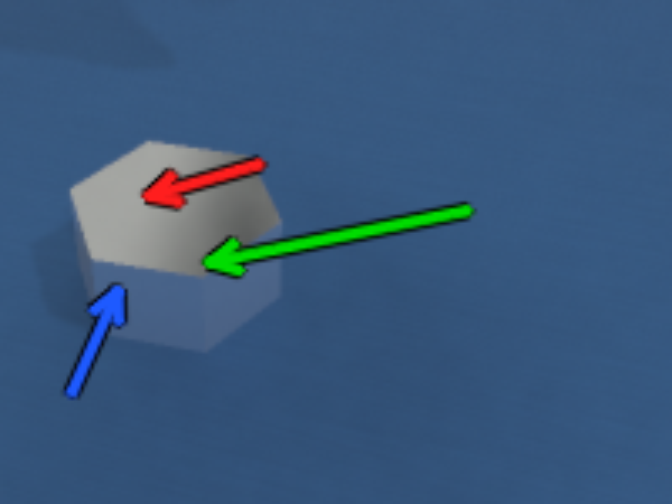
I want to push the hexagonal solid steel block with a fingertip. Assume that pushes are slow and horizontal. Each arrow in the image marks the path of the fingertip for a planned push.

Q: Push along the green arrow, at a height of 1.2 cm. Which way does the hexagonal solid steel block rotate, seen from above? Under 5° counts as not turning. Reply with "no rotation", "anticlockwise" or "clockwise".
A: clockwise
